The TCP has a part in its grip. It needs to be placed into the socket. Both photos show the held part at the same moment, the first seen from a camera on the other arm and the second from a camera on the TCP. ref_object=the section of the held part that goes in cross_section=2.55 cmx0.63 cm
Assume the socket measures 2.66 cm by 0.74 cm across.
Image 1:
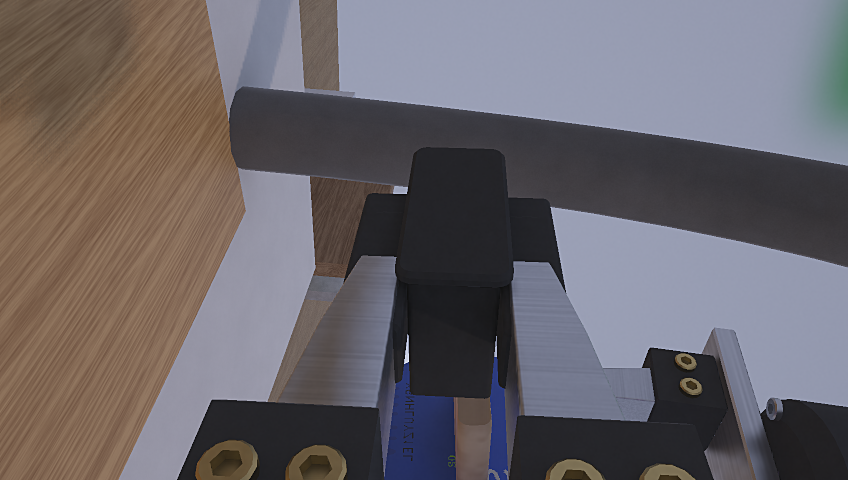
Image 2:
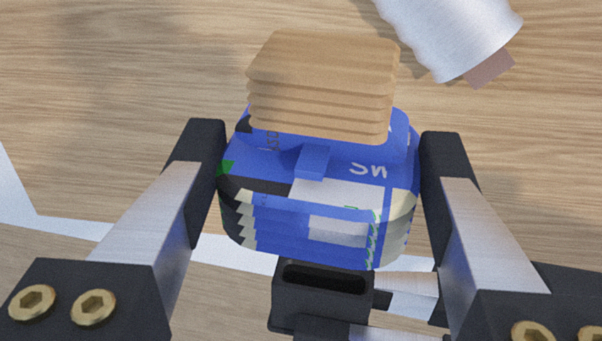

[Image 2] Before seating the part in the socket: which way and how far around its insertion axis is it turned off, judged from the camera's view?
clockwise 3°
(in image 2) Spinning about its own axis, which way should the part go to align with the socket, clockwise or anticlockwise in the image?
It should go anticlockwise.
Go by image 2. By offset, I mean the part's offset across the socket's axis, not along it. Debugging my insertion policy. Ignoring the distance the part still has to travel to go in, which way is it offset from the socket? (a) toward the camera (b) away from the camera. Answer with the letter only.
a
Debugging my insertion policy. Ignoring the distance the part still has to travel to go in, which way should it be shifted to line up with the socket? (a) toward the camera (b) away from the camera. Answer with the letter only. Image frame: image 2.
b
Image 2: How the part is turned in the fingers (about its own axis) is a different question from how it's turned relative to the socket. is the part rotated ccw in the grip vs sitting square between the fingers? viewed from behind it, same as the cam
no
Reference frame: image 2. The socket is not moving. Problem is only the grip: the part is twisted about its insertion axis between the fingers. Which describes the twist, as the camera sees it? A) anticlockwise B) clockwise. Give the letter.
B
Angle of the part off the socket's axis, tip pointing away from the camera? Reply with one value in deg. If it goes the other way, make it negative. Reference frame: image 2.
1
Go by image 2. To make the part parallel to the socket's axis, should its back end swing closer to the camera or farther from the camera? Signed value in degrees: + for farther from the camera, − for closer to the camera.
1
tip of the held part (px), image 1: (471, 371)
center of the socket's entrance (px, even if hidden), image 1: (452, 324)
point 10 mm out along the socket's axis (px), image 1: (451, 362)
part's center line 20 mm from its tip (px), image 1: (469, 431)
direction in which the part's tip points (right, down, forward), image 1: [-0.02, -0.78, -0.63]
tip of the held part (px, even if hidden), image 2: (316, 254)
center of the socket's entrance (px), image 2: (324, 276)
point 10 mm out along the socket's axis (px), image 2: (326, 256)
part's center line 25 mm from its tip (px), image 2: (320, 190)
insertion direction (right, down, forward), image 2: [-0.05, 0.77, 0.64]
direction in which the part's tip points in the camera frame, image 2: [-0.01, 0.76, 0.65]
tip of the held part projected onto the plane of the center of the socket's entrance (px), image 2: (313, 285)
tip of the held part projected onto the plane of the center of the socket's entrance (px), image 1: (475, 314)
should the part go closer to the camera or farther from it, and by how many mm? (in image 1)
closer to the camera, 2.9 mm
